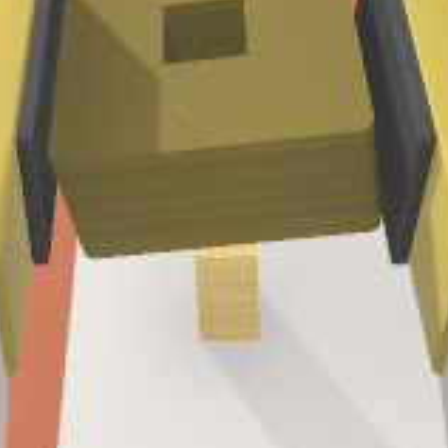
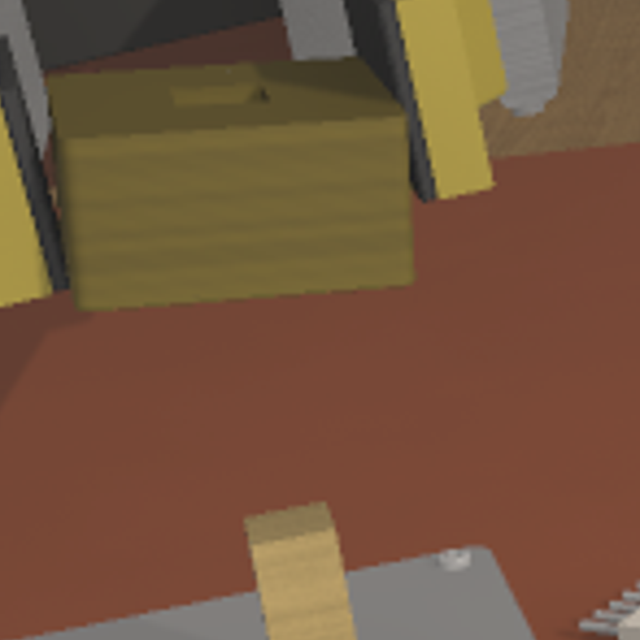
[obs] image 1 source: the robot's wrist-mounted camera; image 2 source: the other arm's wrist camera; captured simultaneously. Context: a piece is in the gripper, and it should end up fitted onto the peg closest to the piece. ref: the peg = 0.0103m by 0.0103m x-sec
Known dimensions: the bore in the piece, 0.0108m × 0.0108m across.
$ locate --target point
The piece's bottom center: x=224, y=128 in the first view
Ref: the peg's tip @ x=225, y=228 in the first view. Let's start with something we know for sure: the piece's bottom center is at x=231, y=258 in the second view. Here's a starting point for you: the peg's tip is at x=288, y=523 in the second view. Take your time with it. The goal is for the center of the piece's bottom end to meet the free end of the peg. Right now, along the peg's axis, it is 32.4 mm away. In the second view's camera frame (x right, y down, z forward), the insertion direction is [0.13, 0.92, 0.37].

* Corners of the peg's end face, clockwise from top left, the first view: x=194, y=203, x=255, y=201, x=258, y=255, x=194, y=256
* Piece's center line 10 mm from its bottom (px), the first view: x=214, y=80
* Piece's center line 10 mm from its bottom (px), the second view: x=225, y=176
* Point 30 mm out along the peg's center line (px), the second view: x=243, y=290
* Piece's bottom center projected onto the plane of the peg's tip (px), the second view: x=280, y=508
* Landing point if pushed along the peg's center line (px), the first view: x=229, y=261

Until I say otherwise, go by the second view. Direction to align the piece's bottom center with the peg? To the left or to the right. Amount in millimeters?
0.6 mm right

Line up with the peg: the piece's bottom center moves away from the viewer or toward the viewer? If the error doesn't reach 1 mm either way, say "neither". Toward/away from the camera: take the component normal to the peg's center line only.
Toward

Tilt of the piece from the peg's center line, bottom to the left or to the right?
Left

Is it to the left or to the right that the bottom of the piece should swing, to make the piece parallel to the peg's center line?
Right
